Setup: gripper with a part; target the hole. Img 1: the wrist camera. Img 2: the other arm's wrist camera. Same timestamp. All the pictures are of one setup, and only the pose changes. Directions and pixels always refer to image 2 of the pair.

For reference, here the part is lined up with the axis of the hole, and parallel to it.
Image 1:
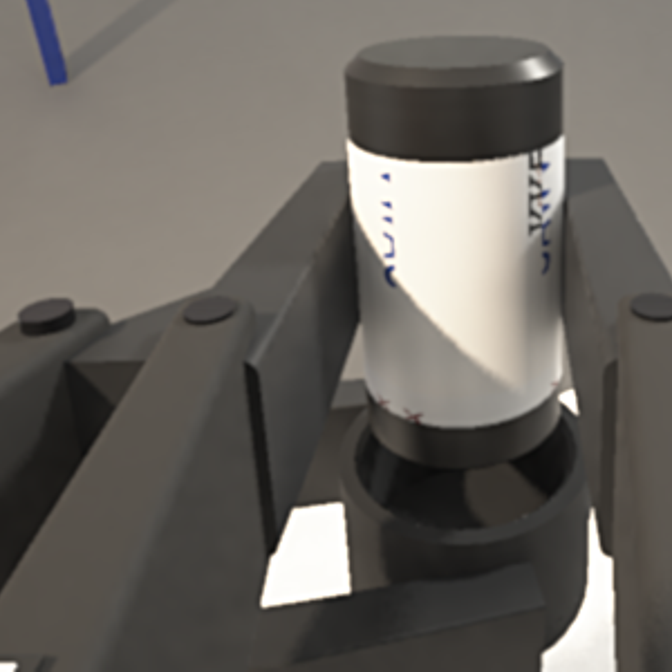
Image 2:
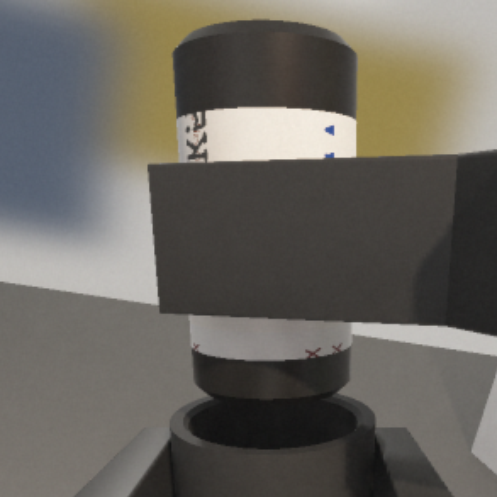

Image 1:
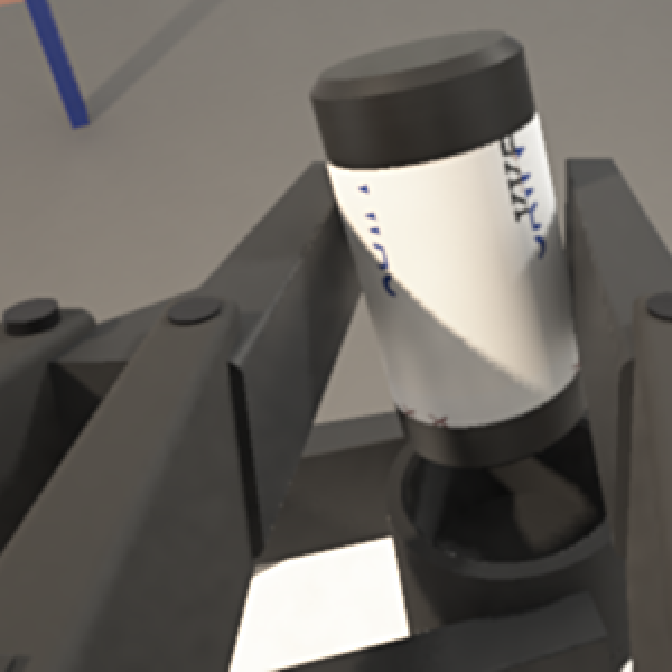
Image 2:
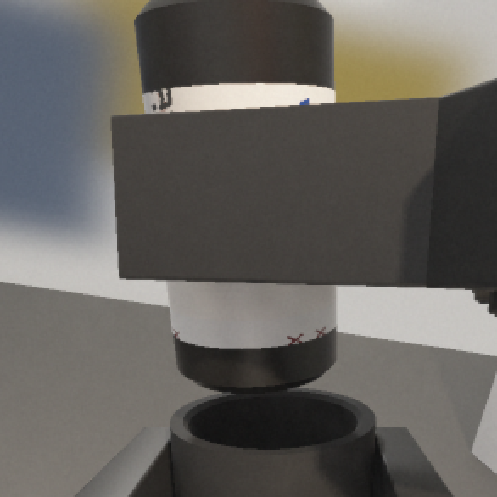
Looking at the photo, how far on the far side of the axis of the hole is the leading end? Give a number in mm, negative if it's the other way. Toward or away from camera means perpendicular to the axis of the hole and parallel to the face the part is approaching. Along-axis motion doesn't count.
0

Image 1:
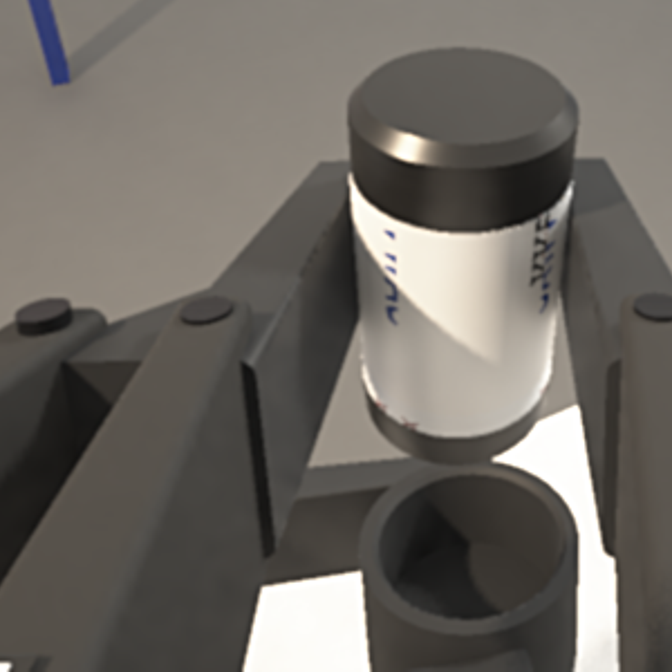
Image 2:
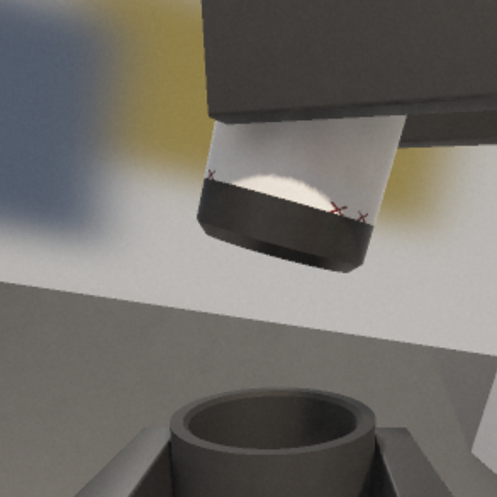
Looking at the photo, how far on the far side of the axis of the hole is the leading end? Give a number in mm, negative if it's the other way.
-2

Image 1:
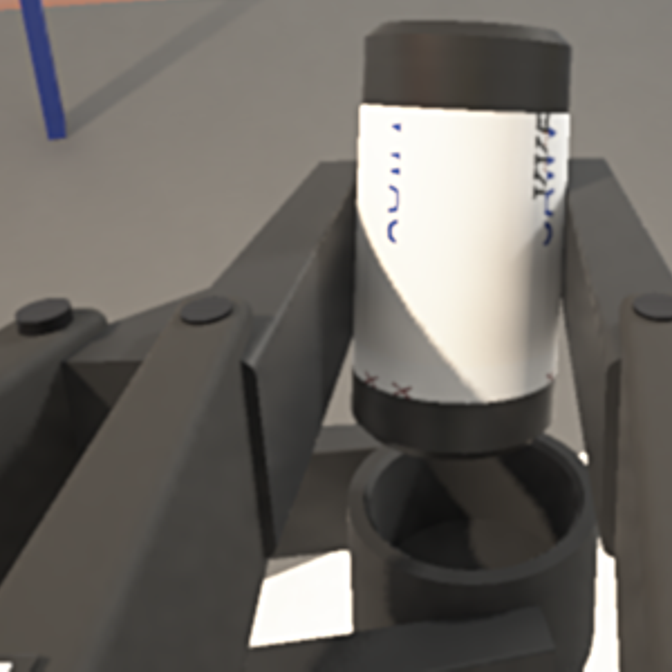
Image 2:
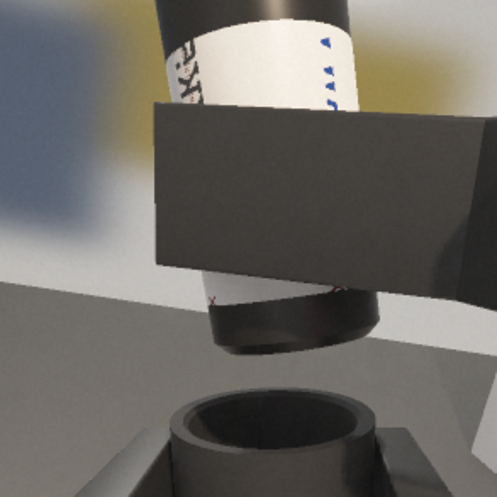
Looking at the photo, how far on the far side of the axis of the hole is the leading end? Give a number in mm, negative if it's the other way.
-5

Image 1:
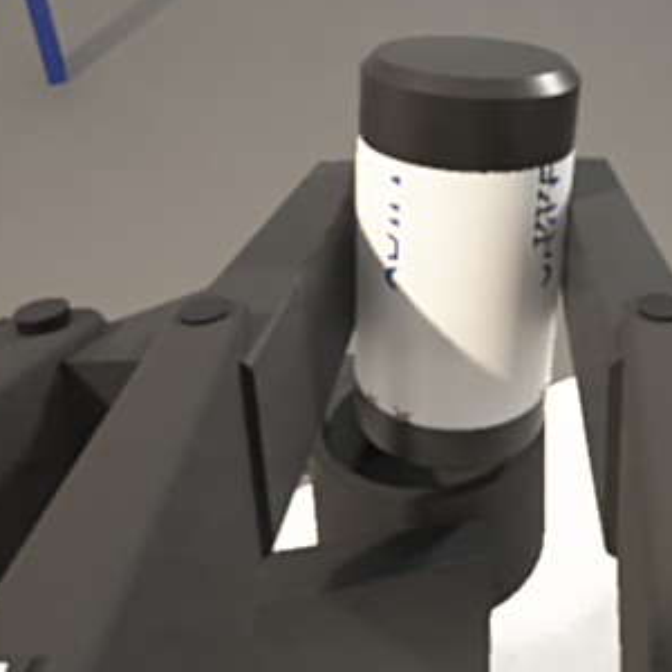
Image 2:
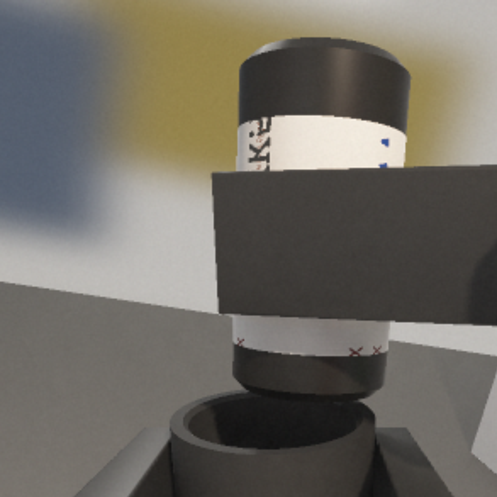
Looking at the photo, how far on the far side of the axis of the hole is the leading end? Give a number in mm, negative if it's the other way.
3
